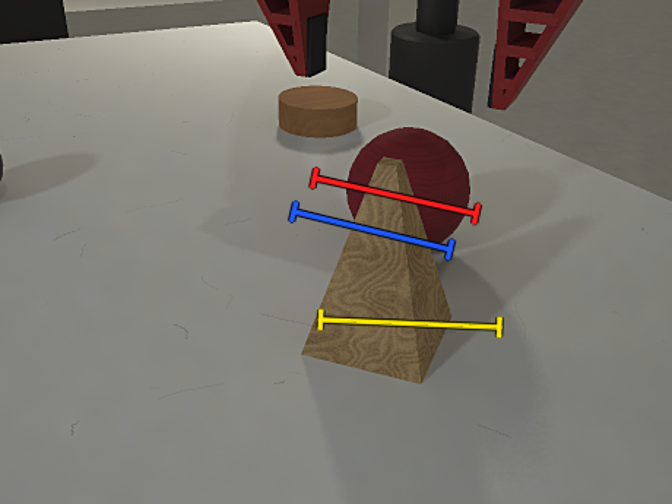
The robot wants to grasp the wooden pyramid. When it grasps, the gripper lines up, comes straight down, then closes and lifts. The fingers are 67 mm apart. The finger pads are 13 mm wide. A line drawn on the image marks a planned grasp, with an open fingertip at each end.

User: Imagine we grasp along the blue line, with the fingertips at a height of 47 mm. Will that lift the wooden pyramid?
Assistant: Yes.
